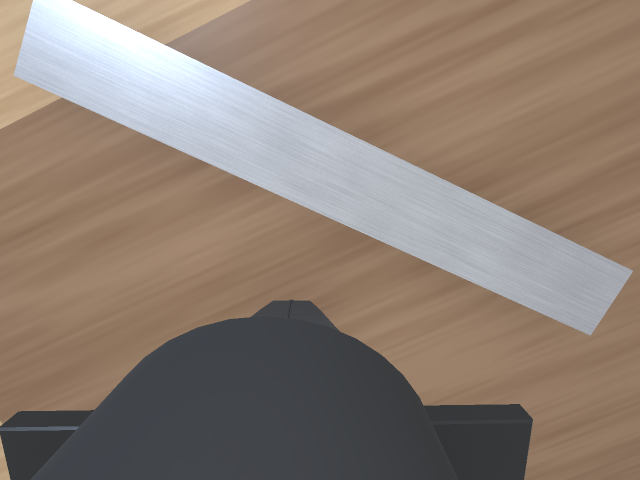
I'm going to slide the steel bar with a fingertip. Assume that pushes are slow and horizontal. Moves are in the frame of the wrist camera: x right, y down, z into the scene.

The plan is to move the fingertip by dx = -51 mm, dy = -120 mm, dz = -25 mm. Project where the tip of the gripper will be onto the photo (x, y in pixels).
[148, 6]

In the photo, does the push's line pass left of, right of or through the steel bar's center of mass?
Left of it

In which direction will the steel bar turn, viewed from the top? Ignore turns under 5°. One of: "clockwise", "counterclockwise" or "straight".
clockwise

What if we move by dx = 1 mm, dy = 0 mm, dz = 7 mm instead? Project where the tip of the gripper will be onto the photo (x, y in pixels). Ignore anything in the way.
[294, 313]
